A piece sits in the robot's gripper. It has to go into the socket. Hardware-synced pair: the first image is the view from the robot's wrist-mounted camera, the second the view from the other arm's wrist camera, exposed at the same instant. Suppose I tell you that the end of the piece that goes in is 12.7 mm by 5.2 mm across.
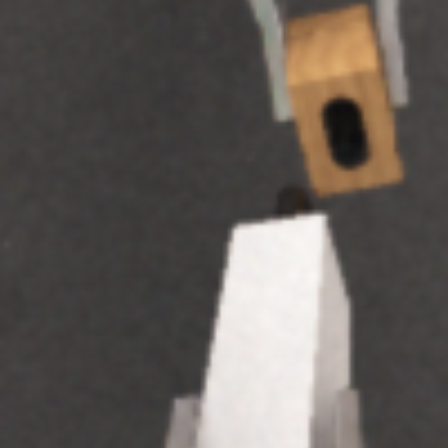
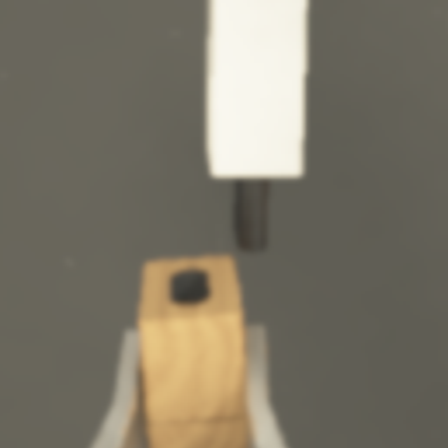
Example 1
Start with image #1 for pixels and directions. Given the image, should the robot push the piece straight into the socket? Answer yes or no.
No. Tilt the piece's back end 4° right, pivoting on its tip. Move the piece 8.6 mm right and 13.9 mm toward the camera. Then push it straight in.
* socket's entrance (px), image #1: [345, 133]
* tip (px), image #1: [298, 214]
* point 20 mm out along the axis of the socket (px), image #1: [353, 204]
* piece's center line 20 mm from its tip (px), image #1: [291, 293]
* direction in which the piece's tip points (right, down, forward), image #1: [0.08, -0.43, 0.90]
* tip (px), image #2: [249, 239]
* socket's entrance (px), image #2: [189, 286]
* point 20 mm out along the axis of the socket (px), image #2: [181, 163]
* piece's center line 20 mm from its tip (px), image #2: [251, 125]
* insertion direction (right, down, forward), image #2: [0.06, 0.99, 0.12]
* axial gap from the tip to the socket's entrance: 2.1 mm
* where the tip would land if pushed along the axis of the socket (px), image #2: [250, 250]
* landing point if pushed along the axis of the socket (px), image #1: [298, 207]
